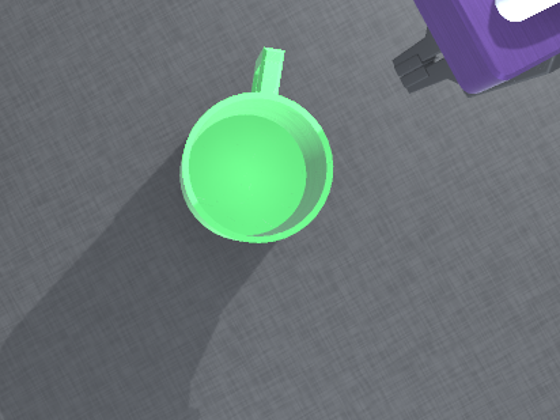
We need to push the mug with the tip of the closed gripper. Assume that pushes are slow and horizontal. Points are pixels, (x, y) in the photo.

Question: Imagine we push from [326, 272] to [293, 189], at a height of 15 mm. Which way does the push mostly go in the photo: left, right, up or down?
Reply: up

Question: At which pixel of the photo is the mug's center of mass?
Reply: [251, 162]

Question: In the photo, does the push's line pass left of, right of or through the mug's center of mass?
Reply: Right of it

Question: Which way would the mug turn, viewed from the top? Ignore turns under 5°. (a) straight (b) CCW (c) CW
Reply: b
